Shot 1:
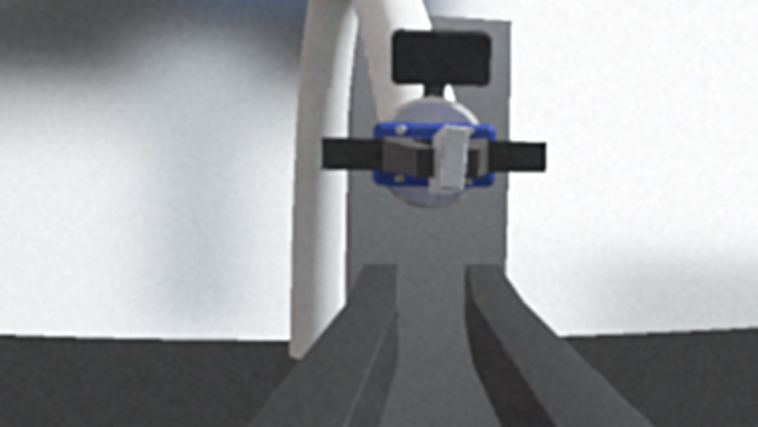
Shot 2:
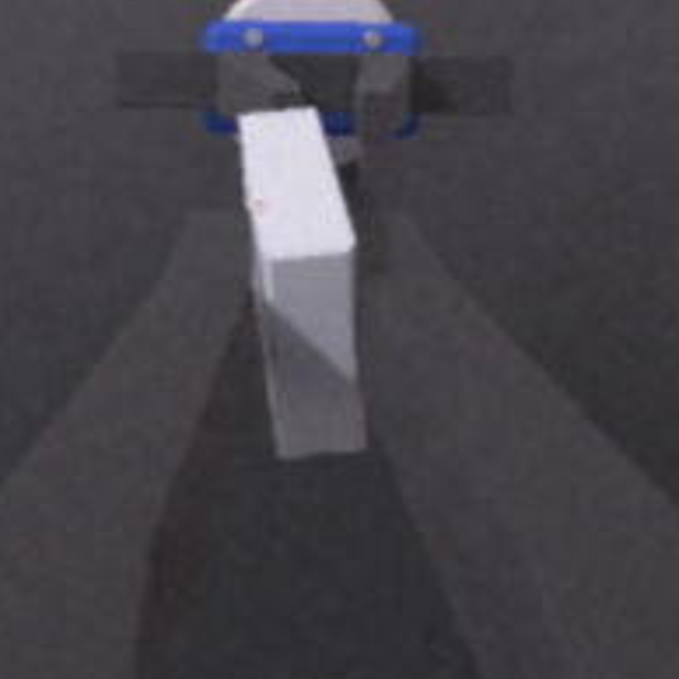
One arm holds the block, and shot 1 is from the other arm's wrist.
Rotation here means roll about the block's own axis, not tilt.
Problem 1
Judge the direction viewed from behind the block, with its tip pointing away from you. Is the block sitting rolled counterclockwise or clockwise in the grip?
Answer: counterclockwise

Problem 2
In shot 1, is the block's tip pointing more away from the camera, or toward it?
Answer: toward

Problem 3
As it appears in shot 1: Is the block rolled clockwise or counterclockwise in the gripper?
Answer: clockwise
